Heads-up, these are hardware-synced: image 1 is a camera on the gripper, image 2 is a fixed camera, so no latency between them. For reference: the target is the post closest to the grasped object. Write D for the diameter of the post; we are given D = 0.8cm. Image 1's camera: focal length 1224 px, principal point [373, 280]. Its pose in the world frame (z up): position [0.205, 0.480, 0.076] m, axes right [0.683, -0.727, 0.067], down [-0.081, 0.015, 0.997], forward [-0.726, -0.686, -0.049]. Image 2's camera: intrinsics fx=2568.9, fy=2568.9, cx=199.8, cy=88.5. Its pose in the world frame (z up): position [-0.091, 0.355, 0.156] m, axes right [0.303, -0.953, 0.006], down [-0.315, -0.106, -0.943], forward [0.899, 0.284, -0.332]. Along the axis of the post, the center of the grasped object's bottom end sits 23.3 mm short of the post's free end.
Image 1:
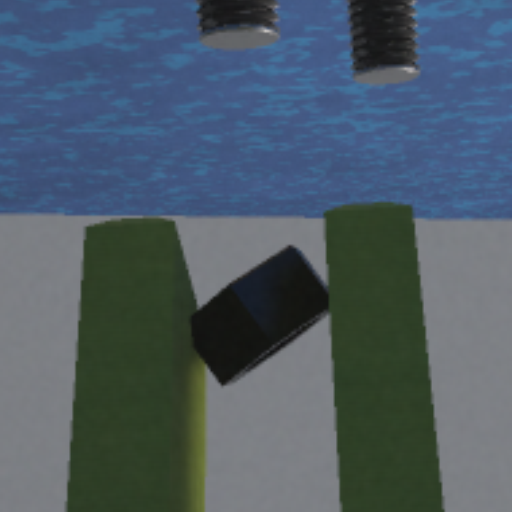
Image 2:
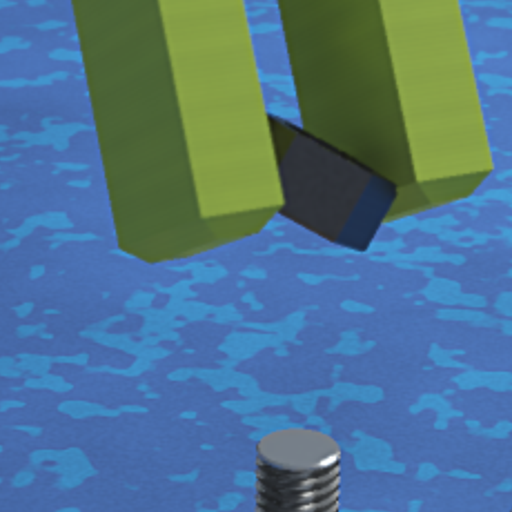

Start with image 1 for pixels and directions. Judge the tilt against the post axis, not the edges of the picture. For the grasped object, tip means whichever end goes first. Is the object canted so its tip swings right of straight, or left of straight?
Left
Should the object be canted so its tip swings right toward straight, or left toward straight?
Right
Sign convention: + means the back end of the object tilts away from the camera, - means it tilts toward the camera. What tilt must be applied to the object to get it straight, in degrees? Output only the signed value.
+4
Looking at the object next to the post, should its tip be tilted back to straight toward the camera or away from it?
Its tip should be tilted back toward the camera.
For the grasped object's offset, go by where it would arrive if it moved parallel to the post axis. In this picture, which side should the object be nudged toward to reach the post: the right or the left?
It should be nudged toward the right.
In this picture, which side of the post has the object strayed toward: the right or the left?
It has strayed toward the left.
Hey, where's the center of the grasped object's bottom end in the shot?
[240, 286]
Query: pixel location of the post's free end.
[239, 40]
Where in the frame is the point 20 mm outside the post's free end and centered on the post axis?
[252, 249]
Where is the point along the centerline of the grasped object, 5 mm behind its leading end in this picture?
[271, 328]
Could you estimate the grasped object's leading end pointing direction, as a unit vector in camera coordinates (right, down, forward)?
[-0.59, -0.81, 0.05]
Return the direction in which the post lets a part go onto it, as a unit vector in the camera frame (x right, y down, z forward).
[-0.07, -1.00, 0.05]
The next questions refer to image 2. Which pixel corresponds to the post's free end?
[298, 446]
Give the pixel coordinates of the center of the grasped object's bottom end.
[291, 214]
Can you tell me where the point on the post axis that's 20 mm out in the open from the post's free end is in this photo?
[302, 245]
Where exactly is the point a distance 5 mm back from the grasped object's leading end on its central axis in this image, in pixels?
[318, 164]
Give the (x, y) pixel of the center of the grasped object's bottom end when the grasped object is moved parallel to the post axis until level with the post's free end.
[286, 451]
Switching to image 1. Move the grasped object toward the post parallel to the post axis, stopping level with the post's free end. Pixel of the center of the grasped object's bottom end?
[225, 42]
